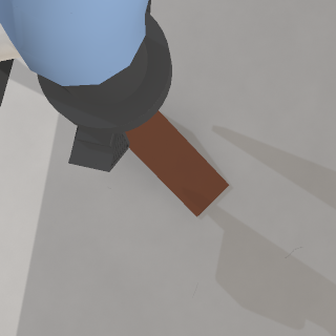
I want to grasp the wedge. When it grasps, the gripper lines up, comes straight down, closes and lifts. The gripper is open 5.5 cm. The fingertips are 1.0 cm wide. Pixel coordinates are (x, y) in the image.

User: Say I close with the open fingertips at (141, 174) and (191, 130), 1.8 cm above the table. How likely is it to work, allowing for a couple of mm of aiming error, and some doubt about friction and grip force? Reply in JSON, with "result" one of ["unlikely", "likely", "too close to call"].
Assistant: {"result": "likely"}
